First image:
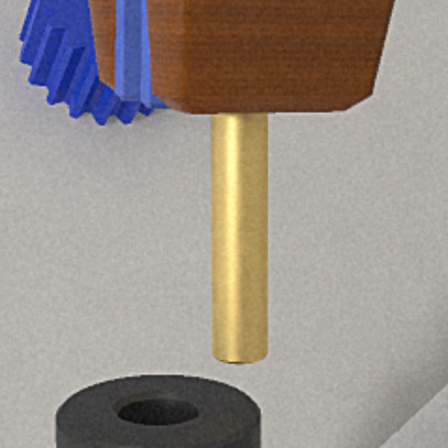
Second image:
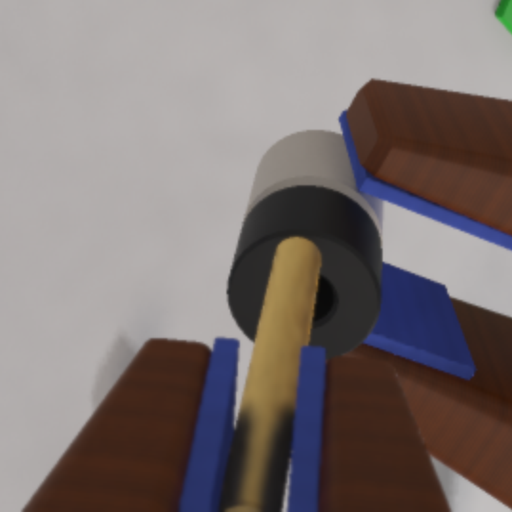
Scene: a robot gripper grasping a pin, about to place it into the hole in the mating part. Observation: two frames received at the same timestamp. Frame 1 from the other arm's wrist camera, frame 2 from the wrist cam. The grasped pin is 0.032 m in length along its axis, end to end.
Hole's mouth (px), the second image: (303, 299)
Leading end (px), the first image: (239, 356)

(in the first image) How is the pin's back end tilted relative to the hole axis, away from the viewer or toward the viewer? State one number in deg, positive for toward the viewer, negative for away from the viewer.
-1
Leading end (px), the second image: (298, 256)
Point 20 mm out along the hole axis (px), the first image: (157, 158)

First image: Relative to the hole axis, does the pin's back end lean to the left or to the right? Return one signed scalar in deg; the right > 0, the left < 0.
0

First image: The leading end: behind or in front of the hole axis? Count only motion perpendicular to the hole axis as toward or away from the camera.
Behind
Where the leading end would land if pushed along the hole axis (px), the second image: (301, 238)
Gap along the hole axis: 3.1 mm
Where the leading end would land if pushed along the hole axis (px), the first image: (239, 392)
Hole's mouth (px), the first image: (158, 407)
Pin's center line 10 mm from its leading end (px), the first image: (239, 237)
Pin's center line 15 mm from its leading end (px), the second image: (278, 360)
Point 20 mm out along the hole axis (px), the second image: (282, 448)
